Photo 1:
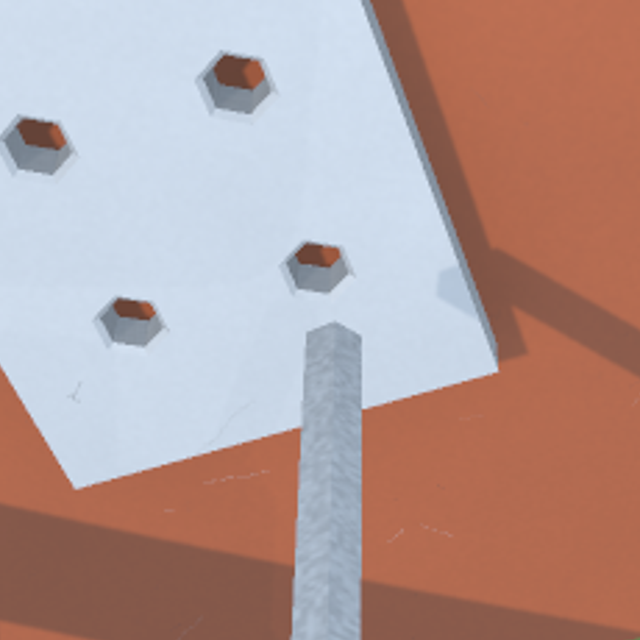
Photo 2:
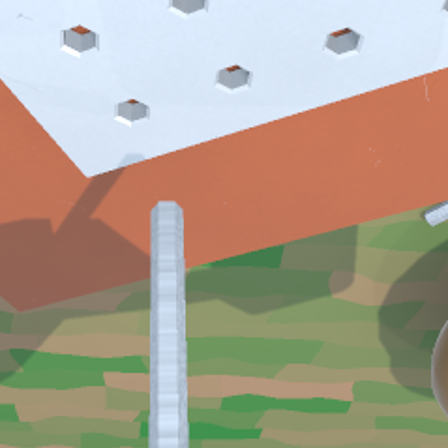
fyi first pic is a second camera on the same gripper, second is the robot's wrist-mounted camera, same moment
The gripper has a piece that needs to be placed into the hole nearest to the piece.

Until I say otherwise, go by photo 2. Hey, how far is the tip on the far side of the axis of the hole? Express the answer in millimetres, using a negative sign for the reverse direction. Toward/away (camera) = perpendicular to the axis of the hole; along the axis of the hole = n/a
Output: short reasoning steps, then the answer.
Photo 2: tip at [167, 208], hole at [132, 112]
Photo 1: tip at [333, 345], hole at [317, 272]
Let g be the gap along the axis, d the offset away from photo 2's camera, and s the offset to the right in photo 2
s ≈ 5.8 mm
In photo 2 it looks 13.8 mm out along the axis: 0.73 g + 0.69 d - 0.02 s = 13.8
In photo 1 it looks 1.3 mm across the axis (right is positive): 1.0 d + 0.09 s = 1.3
Solving: g = 18.3 mm, d = 0.8 mm
=> 0.8

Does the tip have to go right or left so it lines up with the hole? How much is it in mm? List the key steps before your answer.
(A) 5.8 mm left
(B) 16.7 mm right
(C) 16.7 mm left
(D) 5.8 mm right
Tip at [167, 208], hole at [132, 112]
Gap along the axis ≈ 18.4 mm
Pushed straight in, it lands at [167, 117]
Its miss has a component of 36.0 px right
Scale that way ≈ 6.21 px/mm
Offset = 36.0 / 6.21 = 5.8 mm
=> A

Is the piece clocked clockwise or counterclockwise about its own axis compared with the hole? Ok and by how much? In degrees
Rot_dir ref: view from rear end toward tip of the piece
24° clockwise

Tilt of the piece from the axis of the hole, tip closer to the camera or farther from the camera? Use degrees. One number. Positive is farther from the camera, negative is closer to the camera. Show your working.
If it were straight, the piece would be seen about 53° from end-on
It's seen about 53° from end-on
Its rear end leans 53 - 53 = 0°
=> 0
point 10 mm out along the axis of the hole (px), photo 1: [315, 342]
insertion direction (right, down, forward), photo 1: [-0.05, -0.65, 0.76]
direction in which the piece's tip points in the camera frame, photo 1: [-0.05, -0.64, 0.77]
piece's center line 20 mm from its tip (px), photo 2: [168, 330]
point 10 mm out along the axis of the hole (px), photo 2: [129, 160]
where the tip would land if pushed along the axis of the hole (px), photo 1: [335, 213]
